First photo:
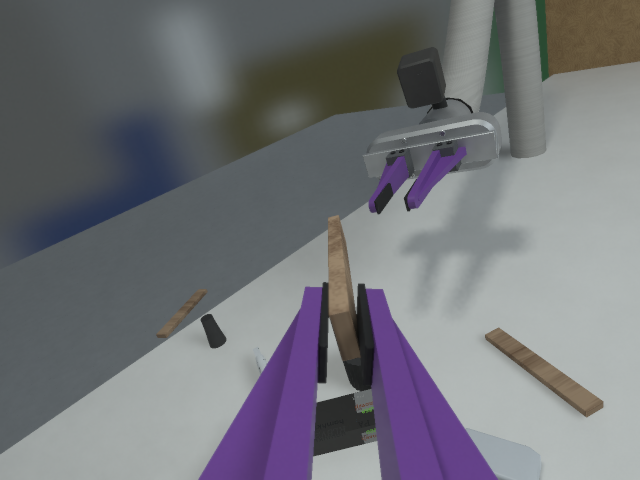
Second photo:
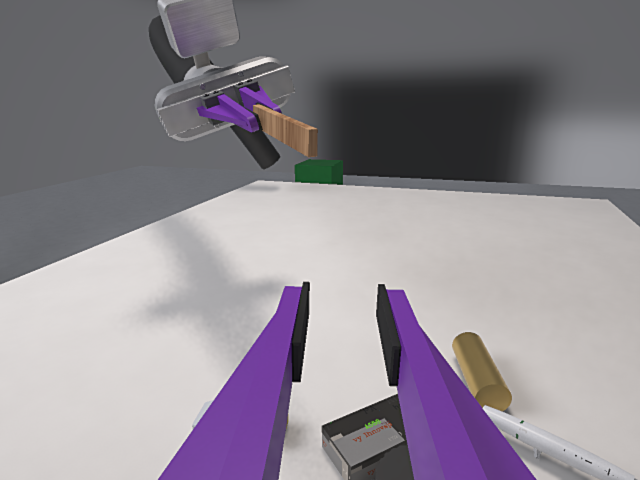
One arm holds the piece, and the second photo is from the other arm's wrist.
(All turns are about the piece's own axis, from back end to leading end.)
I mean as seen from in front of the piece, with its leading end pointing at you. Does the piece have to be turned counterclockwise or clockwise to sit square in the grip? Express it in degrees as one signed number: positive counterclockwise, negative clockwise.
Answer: 16
